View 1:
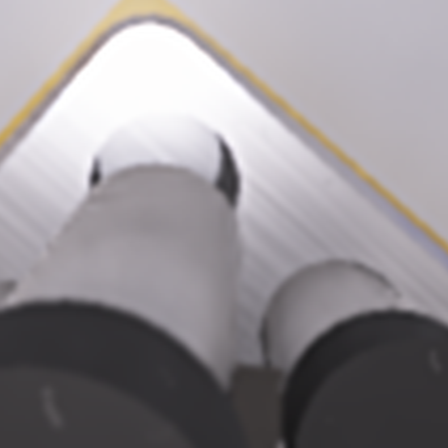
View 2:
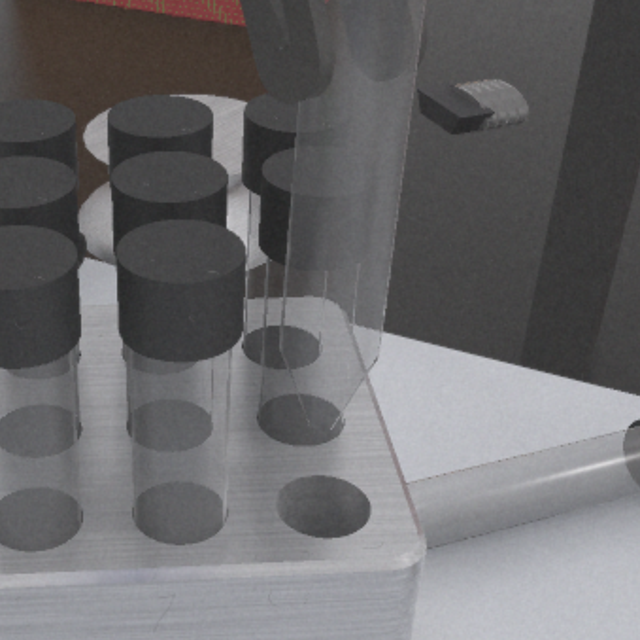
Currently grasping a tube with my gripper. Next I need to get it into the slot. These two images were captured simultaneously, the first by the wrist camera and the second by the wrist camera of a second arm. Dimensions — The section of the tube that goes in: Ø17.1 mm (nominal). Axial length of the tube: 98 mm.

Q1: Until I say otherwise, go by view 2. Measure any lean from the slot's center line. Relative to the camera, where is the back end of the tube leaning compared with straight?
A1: Away from the camera
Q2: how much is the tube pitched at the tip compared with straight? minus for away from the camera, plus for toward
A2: +5.4°
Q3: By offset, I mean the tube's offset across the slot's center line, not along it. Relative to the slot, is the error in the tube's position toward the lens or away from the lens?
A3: Away from the lens
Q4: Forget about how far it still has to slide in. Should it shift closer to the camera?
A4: Yes
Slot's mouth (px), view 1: [164, 185]
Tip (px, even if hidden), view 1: [165, 223]
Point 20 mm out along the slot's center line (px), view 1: [168, 204]
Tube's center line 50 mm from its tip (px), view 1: [121, 336]
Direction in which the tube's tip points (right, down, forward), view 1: [0.07, -0.02, 1.00]
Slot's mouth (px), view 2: [323, 505]
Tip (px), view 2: [321, 424]
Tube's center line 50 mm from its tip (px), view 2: [349, 151]
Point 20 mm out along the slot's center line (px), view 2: [331, 418]
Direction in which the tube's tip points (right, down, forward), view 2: [-0.01, 0.86, 0.52]
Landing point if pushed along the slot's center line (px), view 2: [314, 499]
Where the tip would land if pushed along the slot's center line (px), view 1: [162, 204]
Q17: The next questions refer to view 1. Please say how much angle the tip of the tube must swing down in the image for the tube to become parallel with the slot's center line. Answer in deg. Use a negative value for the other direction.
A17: +2.6
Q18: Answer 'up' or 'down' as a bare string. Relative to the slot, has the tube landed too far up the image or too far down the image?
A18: down
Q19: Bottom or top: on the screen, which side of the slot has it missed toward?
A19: bottom
